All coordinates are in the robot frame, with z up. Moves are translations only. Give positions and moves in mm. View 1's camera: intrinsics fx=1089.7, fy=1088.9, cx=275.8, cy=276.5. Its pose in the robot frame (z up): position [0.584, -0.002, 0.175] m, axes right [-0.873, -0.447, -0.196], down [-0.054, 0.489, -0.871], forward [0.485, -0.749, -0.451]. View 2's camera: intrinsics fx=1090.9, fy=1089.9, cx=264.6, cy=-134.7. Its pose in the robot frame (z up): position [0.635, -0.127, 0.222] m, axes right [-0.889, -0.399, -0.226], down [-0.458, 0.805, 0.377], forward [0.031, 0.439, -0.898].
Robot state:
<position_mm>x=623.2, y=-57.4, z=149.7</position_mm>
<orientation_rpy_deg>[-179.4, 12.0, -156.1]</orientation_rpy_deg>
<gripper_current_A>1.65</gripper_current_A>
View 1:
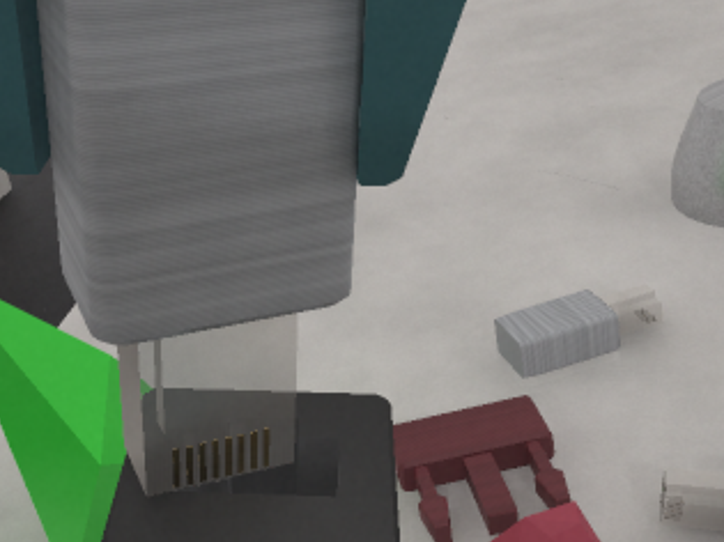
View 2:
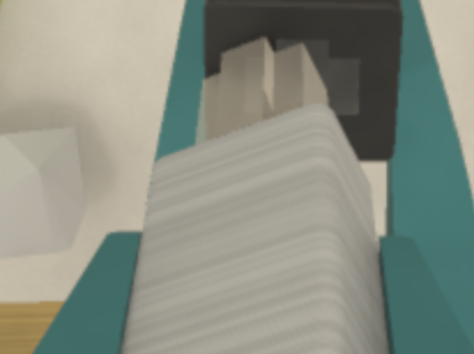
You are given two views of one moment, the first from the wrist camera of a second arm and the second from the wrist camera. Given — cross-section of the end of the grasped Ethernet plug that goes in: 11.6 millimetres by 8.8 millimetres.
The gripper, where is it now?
x=623.2, y=-57.4, z=149.7

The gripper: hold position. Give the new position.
x=623.2, y=-57.4, z=149.7

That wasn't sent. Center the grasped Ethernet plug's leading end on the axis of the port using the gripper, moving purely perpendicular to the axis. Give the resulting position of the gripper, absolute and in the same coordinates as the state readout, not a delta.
x=619.6, y=-58.6, z=148.9
